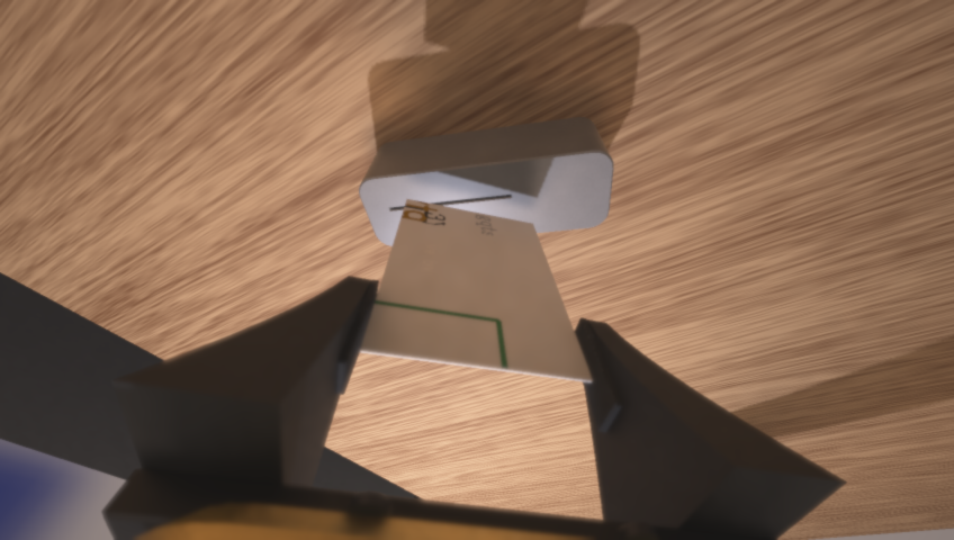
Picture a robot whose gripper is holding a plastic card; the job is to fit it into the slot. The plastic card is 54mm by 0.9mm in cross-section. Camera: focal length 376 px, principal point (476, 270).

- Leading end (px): (471, 212)
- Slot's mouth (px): (449, 202)
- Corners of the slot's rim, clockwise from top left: (392, 207), (508, 195), (508, 197), (392, 210)
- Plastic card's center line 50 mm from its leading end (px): (475, 278)
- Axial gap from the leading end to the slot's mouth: 9.1 mm
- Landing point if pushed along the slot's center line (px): (472, 200)
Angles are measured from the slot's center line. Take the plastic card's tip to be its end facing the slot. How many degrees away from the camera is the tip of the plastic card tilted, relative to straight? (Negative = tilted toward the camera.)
10°
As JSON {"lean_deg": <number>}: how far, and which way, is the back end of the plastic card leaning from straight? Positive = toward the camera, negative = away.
{"lean_deg": 10}
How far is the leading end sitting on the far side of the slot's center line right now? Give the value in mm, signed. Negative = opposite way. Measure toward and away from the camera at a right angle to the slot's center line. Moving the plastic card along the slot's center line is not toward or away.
-2.7
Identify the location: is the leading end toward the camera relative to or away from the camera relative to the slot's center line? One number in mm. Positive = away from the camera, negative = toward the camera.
-2.7
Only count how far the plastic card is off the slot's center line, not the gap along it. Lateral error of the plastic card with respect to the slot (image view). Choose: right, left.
Right
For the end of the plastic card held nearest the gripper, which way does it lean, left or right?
right
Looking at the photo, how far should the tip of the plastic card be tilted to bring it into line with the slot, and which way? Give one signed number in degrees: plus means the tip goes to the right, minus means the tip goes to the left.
3°
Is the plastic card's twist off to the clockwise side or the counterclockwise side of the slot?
clockwise
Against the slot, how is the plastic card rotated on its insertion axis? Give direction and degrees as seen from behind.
Clockwise 21°
